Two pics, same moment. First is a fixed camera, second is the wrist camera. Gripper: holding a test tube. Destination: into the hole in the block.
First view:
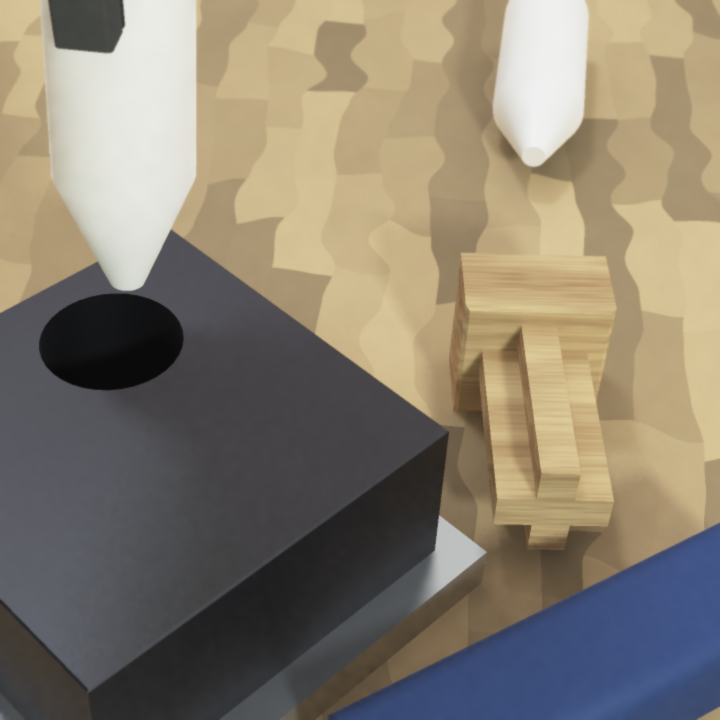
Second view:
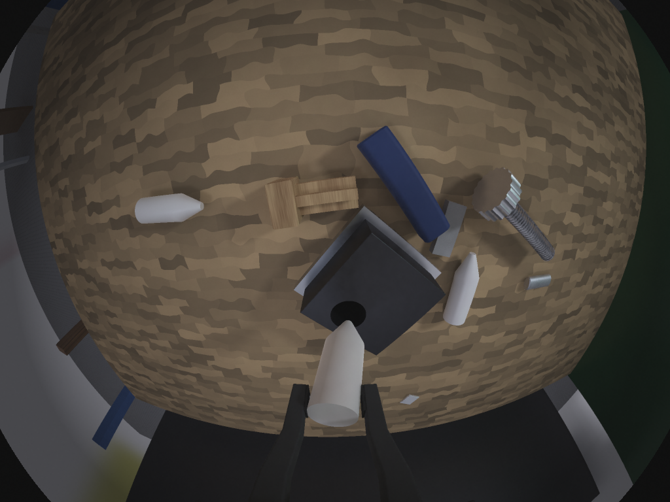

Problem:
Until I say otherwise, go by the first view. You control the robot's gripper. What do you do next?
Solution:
Tilt the test tube's rear end 3° left and 8° towards the camera, pivoting on its leading end. Shift the test tube 4 mm left. Then push it straight in.
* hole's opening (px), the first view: (111, 340)
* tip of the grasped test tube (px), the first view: (127, 281)
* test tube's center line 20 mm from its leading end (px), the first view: (124, 191)
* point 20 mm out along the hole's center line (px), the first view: (103, 263)
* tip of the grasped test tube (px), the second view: (347, 323)
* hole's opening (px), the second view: (348, 315)
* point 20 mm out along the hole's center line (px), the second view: (349, 331)
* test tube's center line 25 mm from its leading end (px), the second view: (344, 347)
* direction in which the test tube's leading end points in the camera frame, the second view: [0.14, -0.37, 0.92]
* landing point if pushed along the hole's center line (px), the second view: (347, 311)
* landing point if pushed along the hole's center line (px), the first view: (132, 338)
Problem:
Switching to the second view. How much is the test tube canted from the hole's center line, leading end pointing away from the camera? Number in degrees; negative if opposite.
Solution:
1
